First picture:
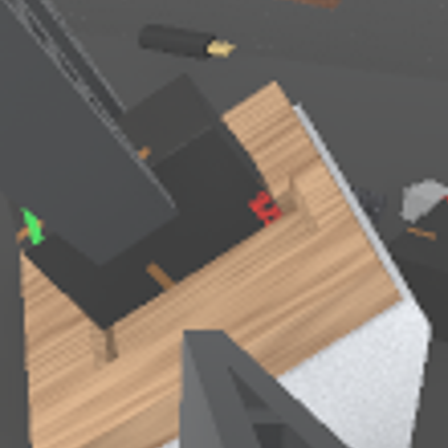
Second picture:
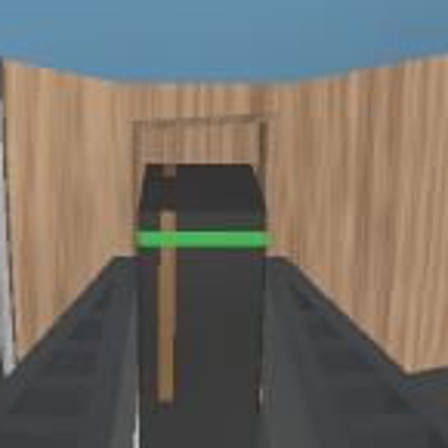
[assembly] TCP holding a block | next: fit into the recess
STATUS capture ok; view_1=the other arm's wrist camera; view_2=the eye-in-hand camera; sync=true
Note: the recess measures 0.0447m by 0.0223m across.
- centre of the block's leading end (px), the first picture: [180, 246]
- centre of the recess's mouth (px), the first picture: [196, 269]
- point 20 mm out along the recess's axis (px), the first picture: [138, 192]
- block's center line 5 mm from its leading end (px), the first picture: [167, 231]
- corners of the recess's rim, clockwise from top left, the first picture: [94, 301], [283, 181], [308, 231], [103, 360]
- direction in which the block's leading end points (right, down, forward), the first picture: [0.56, 0.63, 0.54]
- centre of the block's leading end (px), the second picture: [196, 279]
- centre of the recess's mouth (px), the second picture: [207, 254]
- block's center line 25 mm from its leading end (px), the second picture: [200, 345]
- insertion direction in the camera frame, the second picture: [-0.27, -0.17, 0.95]
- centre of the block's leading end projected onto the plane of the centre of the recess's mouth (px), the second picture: [182, 262]
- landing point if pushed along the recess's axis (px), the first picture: [203, 277]

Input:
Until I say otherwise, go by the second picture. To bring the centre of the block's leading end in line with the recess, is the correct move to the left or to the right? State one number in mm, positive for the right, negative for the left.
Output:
4.5

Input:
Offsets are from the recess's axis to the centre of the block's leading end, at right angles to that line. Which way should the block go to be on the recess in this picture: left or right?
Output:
right

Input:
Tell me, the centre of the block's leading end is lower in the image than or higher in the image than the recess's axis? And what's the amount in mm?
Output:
lower, 1.0 mm

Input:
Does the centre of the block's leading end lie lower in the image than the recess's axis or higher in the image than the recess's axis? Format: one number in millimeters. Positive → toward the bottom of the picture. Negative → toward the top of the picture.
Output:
1.0

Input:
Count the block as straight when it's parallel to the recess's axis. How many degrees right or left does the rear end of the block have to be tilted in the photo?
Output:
16° right.

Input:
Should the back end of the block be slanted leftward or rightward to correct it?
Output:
It should be slanted rightward.

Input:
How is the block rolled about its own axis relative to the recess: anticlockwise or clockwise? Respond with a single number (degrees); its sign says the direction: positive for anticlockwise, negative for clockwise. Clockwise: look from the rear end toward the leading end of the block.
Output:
-1

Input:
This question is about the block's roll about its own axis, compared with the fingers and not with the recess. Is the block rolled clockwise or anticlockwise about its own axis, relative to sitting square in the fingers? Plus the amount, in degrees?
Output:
clockwise, 1 degree
